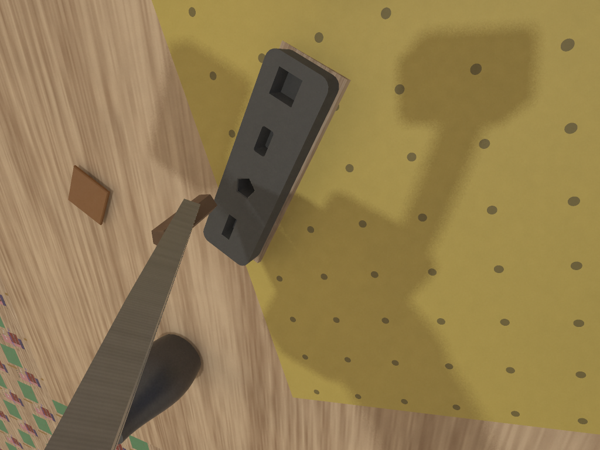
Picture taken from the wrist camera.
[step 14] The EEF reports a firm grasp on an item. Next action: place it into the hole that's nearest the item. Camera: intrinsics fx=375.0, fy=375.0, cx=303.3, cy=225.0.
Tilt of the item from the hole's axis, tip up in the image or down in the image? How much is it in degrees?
up, 10 deg
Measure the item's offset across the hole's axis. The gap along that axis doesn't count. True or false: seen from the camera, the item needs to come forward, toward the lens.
False
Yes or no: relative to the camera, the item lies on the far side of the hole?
No
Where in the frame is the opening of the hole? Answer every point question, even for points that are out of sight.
(244, 187)
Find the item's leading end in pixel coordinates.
(207, 202)
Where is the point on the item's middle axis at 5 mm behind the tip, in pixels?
(201, 207)
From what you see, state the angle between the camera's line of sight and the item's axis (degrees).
43 deg
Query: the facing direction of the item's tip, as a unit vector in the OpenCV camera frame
[0.33, -0.48, 0.81]
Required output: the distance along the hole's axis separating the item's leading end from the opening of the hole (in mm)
30.6 mm
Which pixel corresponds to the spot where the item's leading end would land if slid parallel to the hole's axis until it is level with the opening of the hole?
(250, 182)
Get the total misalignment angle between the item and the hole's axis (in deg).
10 deg
